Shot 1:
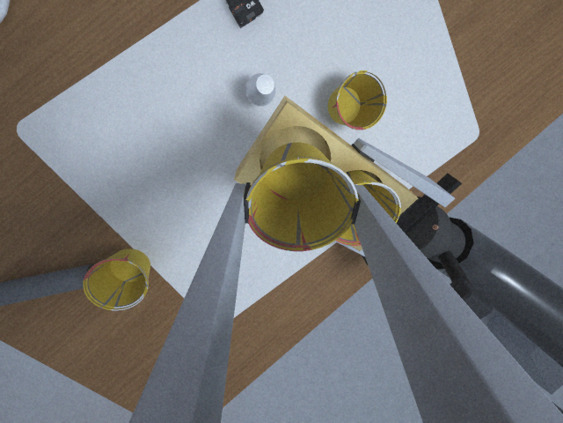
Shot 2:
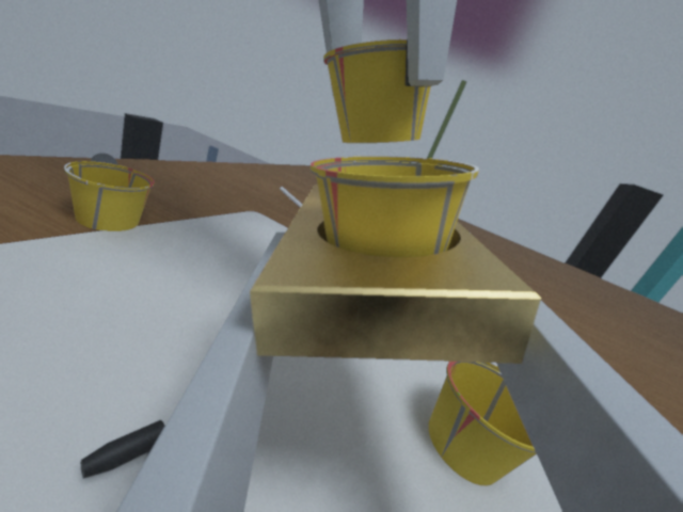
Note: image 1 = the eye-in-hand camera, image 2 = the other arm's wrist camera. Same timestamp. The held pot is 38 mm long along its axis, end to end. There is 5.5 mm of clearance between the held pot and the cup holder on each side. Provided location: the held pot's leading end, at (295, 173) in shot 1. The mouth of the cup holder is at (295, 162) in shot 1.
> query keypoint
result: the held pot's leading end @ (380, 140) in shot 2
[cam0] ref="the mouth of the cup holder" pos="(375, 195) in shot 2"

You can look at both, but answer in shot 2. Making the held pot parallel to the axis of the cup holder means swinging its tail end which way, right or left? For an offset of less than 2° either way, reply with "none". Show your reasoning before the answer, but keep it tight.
Leading end at (380, 140)
30 mm back along its center line: (380, 73)
If it were straight, that would be at (384, 73)
The difference has a component of 3.5 px left
At about 2.12 px/mm, that's 3.5 / 2.12 = 1.7 mm
Its tail end leans asin(1.7 / 30) = 3° that way, so its leading end points right
Answer: Right
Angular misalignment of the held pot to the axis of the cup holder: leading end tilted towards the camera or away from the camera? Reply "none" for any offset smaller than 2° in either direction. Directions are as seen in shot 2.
none
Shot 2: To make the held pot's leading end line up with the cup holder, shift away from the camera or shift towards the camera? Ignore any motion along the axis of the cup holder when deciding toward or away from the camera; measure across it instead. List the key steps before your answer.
Shot 2: leading end at (380, 140), cup holder at (375, 195)
Shot 1: leading end at (295, 173), cup holder at (295, 162)
Let g be the gap along the axis, d the offset away from shot 2's camera, and s the offset to the right in shot 2
s ≈ 1.2 mm
In shot 2 it looks 27.9 mm out along the axis: 0.98 g + 0.21 d = 27.9
In shot 1 it looks 6.6 mm out along the axis: 0.39 g - 0.76 d - 0.52 s = 6.6
Solving: g = 27.5 mm, d = 4.6 mm
Answer: Towards
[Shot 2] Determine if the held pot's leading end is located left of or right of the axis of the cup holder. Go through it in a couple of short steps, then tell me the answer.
Leading end at (380, 140), cup holder at (375, 195)
Gap along the axis ≈ 27.5 mm
Pushed straight in, it lands at (377, 193)
Its miss has a component of 2.3 px right
Scale that way ≈ 1.87 px/mm
Offset = 2.3 / 1.87 = 1.2 mm
Answer: Right
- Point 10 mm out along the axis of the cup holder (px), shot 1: (297, 168)
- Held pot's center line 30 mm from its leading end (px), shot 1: (300, 201)
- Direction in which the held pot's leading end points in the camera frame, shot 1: [-0.02, -0.56, 0.82]
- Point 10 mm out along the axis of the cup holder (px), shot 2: (376, 176)
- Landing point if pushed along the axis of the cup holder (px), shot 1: (291, 157)
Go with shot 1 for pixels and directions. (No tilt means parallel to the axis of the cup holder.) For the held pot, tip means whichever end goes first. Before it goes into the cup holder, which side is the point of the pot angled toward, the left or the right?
It's angled toward the right.
